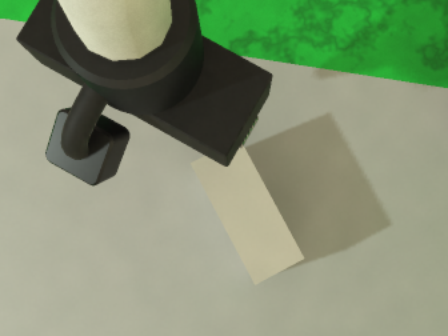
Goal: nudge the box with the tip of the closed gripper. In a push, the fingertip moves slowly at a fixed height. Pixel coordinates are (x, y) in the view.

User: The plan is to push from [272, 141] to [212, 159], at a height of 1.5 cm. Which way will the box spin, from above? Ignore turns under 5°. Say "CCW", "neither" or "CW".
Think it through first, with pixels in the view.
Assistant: In the view, it goes mostly left.
The center of mass is at [246, 212].
The push's line passes above the center of mass.
Pushing left, above the center of mass, turns it counterclockwise.
Answer: CCW
